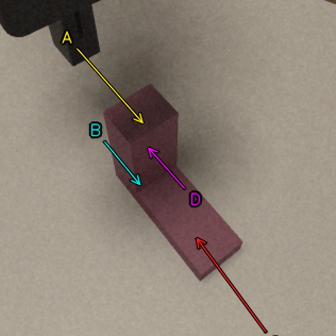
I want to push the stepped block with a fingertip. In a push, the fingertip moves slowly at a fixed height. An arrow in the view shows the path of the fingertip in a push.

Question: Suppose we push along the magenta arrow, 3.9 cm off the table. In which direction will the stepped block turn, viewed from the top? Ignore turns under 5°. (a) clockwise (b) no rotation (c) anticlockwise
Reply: b
